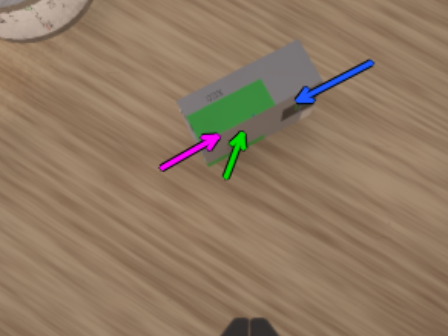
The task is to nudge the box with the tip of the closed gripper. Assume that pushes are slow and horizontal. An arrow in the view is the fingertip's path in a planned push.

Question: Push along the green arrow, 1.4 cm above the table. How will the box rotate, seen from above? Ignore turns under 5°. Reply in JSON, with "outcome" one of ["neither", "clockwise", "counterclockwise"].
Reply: {"outcome": "clockwise"}
